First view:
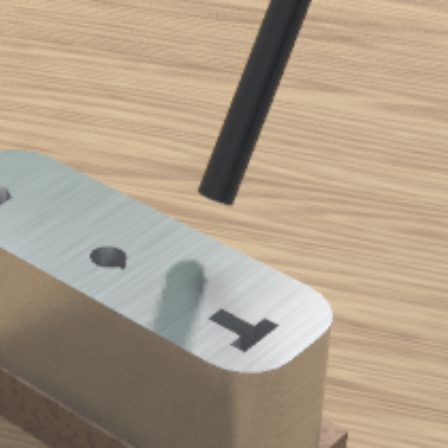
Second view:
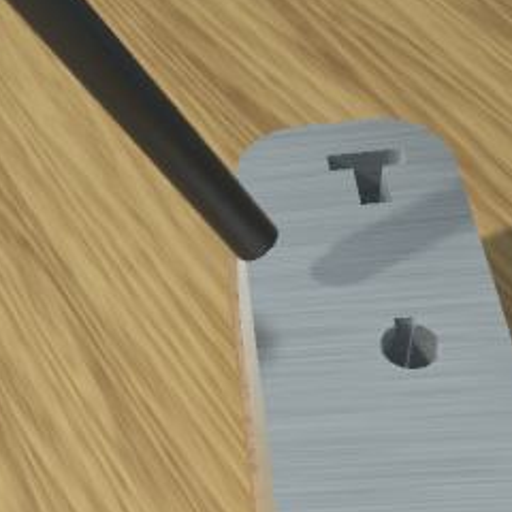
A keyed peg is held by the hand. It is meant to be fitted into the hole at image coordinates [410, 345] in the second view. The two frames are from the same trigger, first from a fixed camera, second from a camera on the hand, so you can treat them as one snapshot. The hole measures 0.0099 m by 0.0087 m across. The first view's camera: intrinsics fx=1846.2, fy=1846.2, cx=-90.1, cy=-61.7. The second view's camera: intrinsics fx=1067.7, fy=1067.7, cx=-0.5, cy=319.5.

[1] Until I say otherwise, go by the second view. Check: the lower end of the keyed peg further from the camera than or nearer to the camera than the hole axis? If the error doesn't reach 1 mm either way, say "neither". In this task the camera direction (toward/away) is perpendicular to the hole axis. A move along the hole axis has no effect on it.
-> Further
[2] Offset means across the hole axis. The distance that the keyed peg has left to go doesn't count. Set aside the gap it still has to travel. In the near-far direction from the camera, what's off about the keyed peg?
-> It's too far from the camera.
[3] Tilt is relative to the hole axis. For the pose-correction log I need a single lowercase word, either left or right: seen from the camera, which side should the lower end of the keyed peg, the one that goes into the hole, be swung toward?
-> left
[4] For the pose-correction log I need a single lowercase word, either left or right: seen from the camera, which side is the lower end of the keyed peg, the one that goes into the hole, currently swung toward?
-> right
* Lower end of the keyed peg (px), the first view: (212, 197)
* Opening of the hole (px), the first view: (108, 257)
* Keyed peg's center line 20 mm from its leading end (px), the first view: (242, 119)
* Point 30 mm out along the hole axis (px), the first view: (112, 149)
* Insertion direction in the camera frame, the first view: [0.02, 0.90, 0.44]
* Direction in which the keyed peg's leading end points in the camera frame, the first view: [-0.34, 0.94, 0.10]
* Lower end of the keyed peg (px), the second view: (257, 242)
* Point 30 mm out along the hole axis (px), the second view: (434, 209)
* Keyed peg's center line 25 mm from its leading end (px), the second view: (170, 143)
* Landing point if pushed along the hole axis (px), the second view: (257, 292)
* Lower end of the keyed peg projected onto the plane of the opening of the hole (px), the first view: (209, 240)
